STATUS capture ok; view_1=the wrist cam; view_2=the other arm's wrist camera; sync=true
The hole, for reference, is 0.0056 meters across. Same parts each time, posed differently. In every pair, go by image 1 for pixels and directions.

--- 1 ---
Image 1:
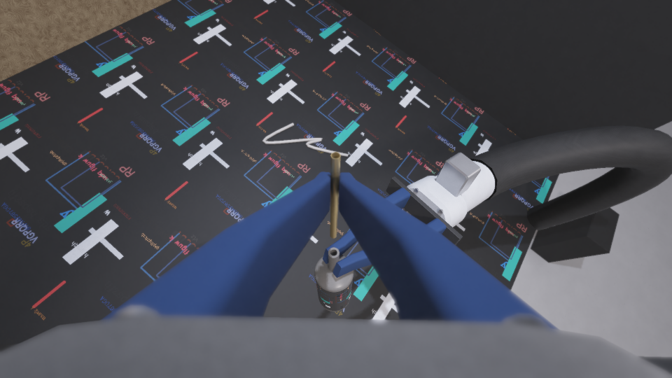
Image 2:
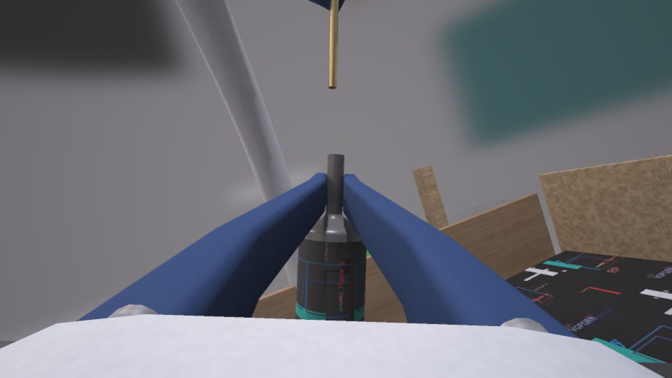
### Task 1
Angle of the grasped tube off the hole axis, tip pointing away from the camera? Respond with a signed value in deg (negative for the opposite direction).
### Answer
0
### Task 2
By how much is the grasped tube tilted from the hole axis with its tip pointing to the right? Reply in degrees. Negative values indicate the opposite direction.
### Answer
-1
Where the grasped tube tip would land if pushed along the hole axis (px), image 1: [333, 257]

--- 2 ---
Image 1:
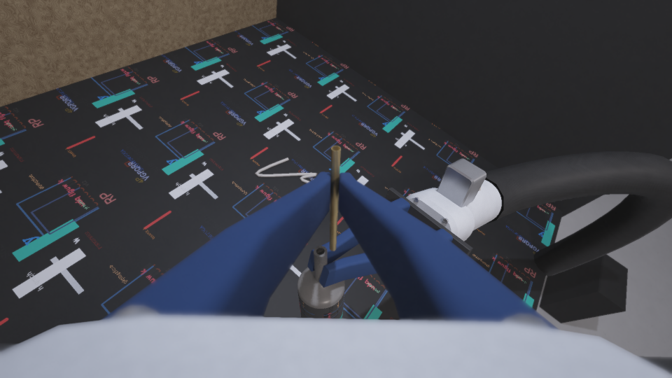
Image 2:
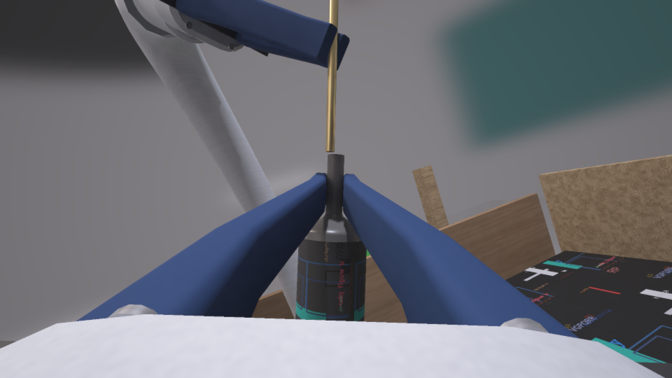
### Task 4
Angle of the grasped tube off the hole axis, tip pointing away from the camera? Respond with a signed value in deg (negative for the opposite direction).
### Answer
1
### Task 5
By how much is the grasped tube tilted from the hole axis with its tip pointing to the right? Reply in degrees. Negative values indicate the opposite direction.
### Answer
0
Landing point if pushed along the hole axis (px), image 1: [332, 248]

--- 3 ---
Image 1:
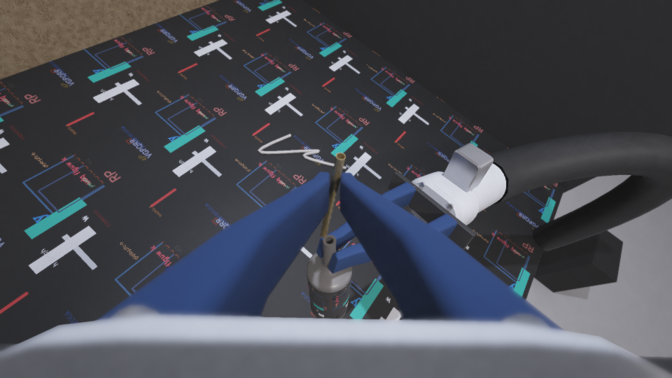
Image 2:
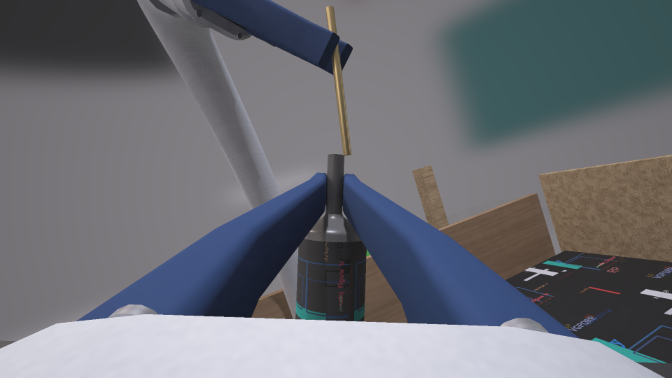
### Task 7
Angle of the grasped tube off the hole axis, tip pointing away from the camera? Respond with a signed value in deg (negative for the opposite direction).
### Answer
7
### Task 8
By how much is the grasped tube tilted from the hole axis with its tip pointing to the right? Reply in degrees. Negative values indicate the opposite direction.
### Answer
-7
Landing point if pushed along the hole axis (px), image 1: [323, 234]

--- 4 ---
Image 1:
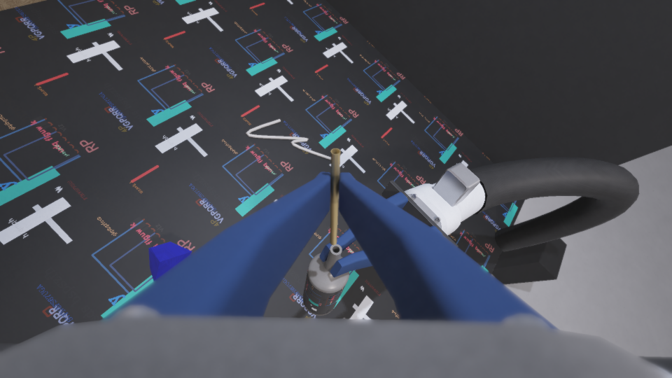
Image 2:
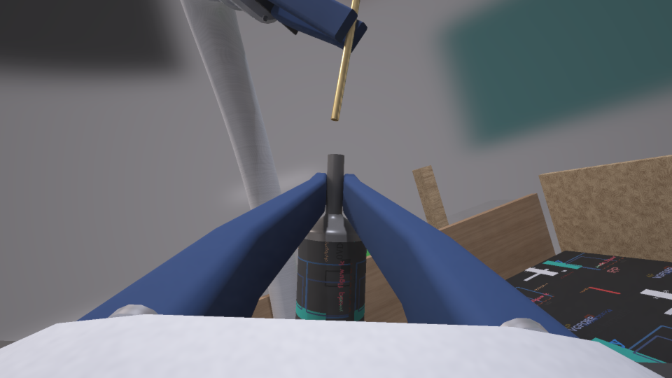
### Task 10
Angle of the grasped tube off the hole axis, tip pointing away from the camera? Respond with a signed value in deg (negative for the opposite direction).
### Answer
-2
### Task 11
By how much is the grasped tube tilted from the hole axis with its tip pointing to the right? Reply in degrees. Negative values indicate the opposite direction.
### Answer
8
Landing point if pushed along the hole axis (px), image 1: [329, 255]

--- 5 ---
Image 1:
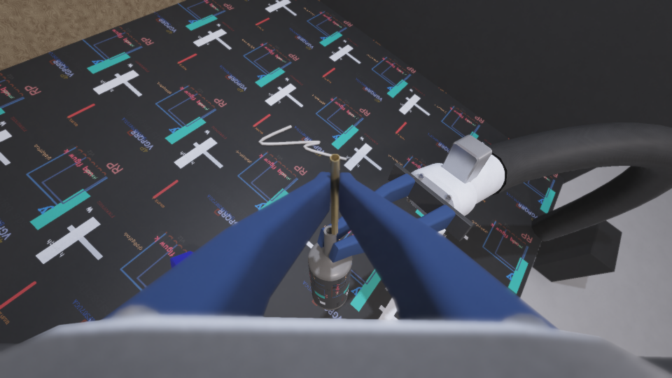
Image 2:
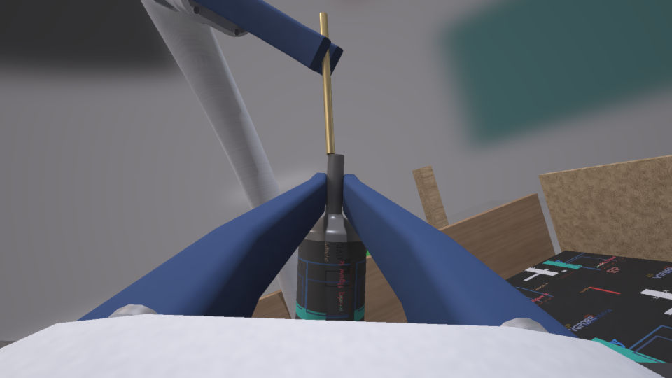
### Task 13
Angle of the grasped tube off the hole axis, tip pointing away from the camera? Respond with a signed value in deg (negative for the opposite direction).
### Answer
7
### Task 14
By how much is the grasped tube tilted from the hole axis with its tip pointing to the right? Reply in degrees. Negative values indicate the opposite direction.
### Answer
1
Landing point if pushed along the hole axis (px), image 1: [334, 232]

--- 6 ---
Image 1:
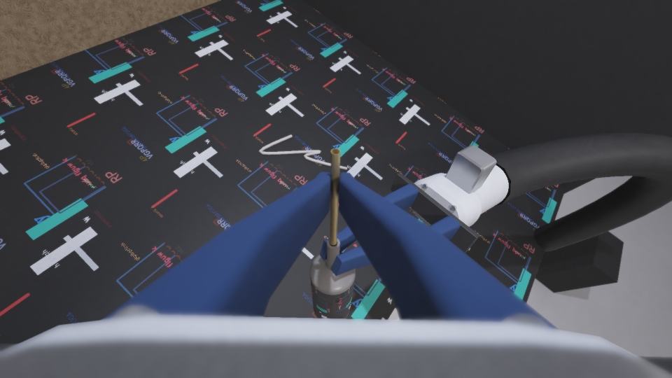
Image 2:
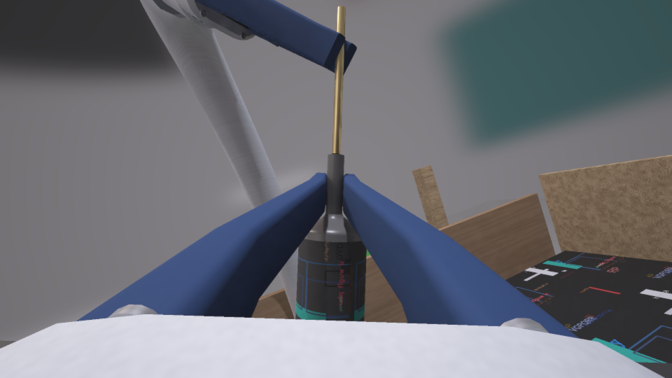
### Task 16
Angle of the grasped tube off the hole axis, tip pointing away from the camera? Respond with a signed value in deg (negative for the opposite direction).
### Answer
0
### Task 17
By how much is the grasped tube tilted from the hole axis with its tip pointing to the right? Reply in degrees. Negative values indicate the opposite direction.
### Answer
0
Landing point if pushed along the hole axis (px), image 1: [333, 242]
